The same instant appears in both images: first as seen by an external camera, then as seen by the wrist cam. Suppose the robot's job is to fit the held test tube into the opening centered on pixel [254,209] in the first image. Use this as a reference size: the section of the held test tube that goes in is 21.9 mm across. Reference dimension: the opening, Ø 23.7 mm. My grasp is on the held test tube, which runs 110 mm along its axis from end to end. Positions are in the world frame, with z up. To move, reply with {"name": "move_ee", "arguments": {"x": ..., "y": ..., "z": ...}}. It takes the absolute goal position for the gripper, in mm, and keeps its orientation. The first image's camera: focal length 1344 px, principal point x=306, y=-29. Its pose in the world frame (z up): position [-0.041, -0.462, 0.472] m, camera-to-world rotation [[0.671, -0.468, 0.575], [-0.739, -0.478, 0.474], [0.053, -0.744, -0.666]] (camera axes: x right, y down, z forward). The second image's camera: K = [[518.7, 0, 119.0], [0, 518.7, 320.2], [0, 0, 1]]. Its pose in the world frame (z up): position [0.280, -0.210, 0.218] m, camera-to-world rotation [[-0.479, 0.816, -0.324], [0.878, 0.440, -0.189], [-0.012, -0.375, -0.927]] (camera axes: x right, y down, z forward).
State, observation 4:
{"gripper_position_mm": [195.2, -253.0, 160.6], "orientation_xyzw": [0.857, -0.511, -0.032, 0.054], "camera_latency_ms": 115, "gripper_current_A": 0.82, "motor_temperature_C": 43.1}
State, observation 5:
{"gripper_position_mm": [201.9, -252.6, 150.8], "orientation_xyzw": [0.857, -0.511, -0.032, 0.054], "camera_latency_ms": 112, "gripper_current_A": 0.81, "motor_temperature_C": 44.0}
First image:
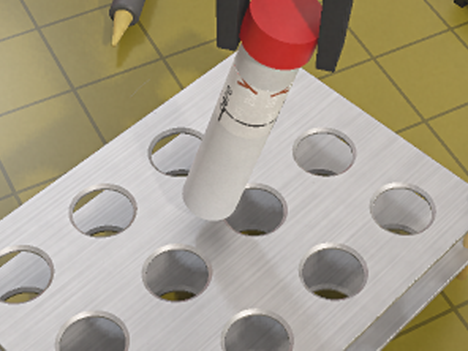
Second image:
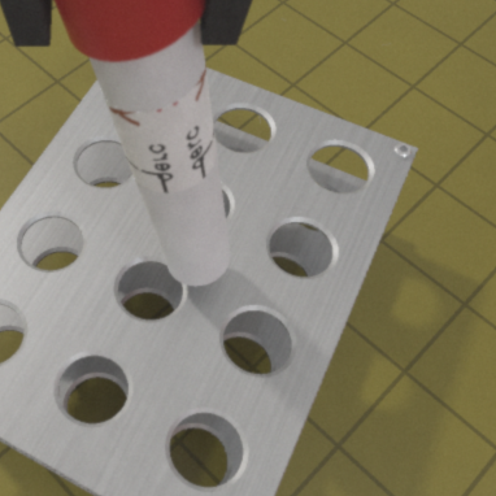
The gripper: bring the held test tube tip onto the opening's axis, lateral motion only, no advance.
{"name": "move_ee", "arguments": {"x": 215.6, "y": -263.7, "z": 150.8}}
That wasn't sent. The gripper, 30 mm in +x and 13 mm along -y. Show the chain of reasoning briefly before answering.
Now at [201.9, -252.6, 150.8]
Move by [30.0, -13.0, 0.0]
x: 201.9 + 30.0 = 231.9
y: -252.6 - 13.0 = -265.6
z: 150.8 + 0.0 = 150.8
=> {"name": "move_ee", "arguments": {"x": 231.9, "y": -265.6, "z": 150.8}}
